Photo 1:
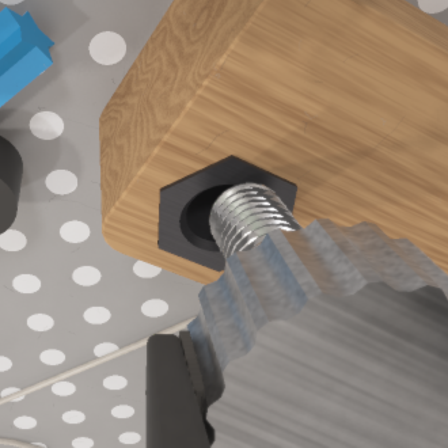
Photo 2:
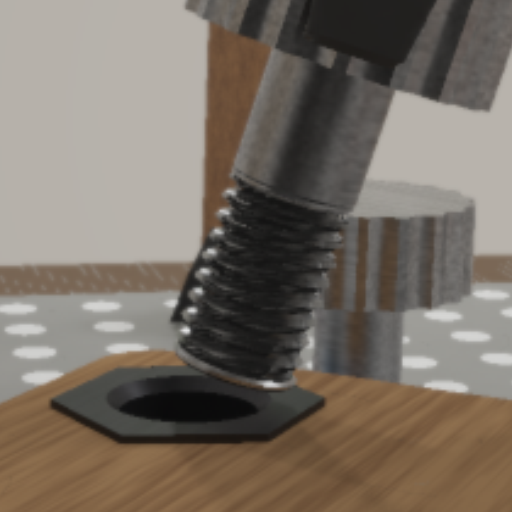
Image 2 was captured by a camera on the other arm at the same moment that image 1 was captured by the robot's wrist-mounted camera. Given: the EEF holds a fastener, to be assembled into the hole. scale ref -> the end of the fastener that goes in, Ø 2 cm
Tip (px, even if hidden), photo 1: [246, 216]
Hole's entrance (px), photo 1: [225, 219]
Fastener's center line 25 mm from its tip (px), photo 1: [275, 267]
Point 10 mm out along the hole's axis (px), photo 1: [232, 245]
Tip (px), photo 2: [232, 368]
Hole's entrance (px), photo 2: [189, 398]
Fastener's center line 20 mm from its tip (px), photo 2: [274, 244]
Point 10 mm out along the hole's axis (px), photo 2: [191, 334]
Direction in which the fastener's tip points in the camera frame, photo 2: [-0.33, 0.94, 0.08]
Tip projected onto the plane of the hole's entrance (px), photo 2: [231, 404]
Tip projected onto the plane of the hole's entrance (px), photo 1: [241, 201]
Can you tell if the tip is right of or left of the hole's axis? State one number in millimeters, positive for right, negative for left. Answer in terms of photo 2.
6
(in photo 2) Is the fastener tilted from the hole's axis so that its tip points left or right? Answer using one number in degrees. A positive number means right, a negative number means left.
-16
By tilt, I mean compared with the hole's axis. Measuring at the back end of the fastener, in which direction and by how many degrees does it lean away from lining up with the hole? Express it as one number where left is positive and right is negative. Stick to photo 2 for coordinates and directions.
-16°
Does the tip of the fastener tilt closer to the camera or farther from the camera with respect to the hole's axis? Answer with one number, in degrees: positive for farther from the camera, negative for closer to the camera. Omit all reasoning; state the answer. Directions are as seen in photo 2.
0
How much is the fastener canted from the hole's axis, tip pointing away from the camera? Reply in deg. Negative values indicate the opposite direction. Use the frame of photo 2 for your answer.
0
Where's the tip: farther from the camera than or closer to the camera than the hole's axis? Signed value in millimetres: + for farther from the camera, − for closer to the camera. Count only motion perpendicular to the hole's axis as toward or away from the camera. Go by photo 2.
-3
